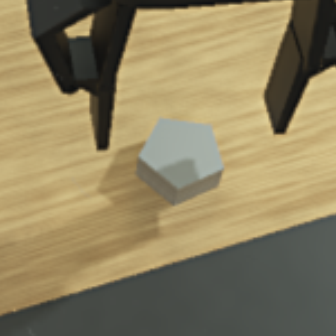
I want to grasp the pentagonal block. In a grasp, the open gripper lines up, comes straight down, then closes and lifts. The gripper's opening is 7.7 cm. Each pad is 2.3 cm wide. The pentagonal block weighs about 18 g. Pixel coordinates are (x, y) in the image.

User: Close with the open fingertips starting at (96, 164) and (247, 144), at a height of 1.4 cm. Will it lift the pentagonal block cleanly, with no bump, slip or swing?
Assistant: Yes.
